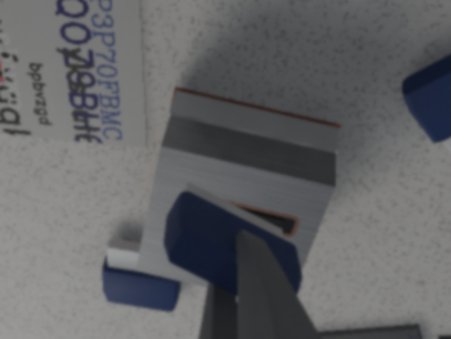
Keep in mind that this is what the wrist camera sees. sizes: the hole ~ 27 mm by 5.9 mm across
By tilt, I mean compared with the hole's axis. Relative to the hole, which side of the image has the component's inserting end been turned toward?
Left

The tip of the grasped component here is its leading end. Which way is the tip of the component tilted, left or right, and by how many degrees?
Left, 5.3 degrees

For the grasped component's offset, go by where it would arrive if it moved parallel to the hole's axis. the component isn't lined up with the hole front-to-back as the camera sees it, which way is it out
forward, toward the camera

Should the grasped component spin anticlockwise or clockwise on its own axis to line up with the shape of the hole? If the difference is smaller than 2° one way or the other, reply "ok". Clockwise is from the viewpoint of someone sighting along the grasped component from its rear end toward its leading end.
anticlockwise

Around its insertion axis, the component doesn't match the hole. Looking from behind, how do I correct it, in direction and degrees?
Counter-clockwise by 16.2°

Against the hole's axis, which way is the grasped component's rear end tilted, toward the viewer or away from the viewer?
toward

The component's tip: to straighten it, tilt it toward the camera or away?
Toward, by 14.5°.
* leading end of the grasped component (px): [230, 214]
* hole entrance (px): [248, 216]
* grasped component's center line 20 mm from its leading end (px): [232, 250]
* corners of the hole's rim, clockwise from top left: [206, 198], [296, 219], [290, 234], [202, 213]
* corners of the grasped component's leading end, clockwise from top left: [188, 181], [282, 229], [271, 246], [177, 198]
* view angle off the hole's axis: 37.7°
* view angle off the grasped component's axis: 23.6°
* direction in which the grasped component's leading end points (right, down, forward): [0.09, -0.46, 0.88]
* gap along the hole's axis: 34.3 mm
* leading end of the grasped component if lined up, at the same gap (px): [237, 295]
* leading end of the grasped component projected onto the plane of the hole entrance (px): [243, 138]
